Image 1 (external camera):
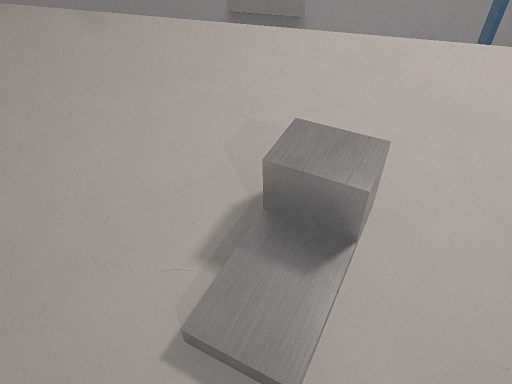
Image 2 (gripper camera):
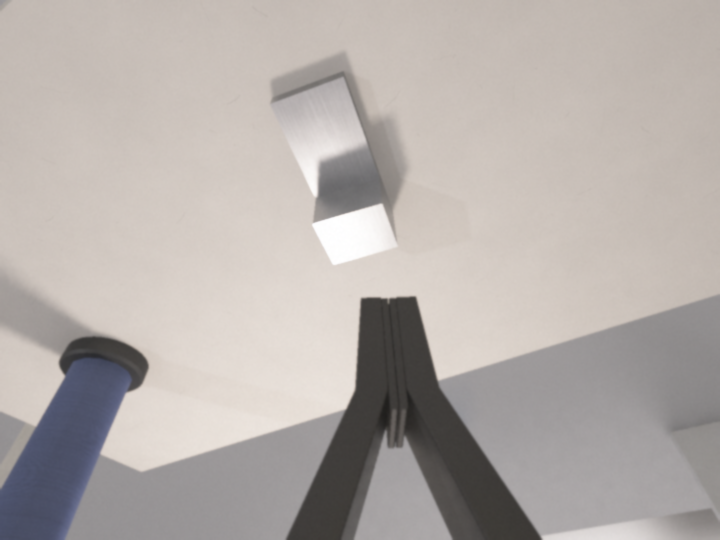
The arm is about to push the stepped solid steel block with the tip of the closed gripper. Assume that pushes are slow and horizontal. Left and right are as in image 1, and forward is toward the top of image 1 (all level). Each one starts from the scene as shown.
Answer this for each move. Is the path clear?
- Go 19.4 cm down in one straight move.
Yes.
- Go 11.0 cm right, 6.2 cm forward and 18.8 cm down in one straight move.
No.
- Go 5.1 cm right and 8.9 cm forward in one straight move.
Yes.
